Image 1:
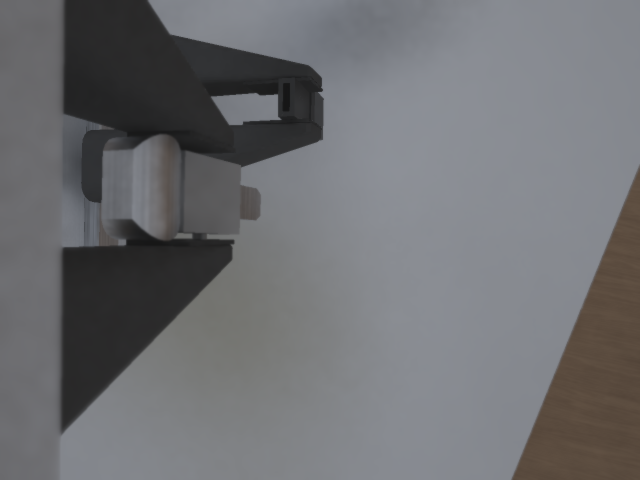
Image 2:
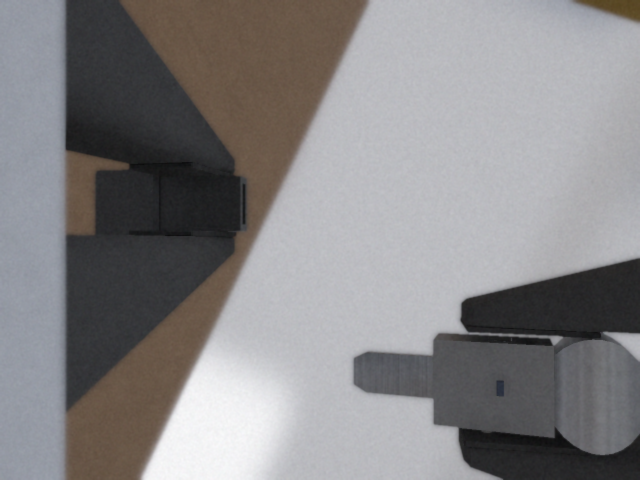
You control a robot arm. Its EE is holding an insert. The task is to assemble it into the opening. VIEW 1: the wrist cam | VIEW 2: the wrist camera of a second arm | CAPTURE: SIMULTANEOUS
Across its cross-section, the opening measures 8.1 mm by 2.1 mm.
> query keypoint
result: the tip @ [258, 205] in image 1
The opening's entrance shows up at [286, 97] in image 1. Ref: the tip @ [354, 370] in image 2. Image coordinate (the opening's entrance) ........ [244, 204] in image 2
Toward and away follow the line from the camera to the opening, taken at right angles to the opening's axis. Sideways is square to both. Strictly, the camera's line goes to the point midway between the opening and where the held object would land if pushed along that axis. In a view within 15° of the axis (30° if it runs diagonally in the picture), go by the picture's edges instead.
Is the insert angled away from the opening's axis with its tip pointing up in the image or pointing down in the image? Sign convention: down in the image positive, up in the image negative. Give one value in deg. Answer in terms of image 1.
-4
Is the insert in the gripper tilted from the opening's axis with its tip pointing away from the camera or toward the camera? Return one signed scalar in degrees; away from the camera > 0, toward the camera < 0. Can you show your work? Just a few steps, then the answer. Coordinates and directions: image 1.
Tip at [258, 205]
30 mm back along its center line: [183, 194]
If it were straight, that would be at [206, 194]
The difference has a component of 20.8 px away from the camera
At about 4.75 px/mm, that's 20.8 / 4.75 = 4.4 mm
Its rear end leans asin(4.4 / 30) = 8° that way, so its tip points toward the camera
Final answer: -8
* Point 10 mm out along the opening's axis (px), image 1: [275, 87]
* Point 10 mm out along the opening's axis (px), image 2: [293, 203]
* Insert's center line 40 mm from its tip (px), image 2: [581, 387]
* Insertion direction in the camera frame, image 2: [-0.99, 0.00, 0.17]
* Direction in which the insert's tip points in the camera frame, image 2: [-0.95, 0.00, 0.32]
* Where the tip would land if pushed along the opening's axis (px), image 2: [244, 366]
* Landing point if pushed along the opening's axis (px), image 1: [284, 210]
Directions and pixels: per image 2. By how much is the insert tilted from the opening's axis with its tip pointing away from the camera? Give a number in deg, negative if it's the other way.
9
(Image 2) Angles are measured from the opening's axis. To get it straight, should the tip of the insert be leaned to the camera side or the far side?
Lean it 9° to the camera side.
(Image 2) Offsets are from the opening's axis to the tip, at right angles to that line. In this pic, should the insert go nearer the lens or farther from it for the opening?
Nearer
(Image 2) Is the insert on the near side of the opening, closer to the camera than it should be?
No
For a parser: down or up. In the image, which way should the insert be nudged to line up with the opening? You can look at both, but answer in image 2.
up
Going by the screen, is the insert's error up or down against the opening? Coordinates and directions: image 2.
The error is down on the screen.
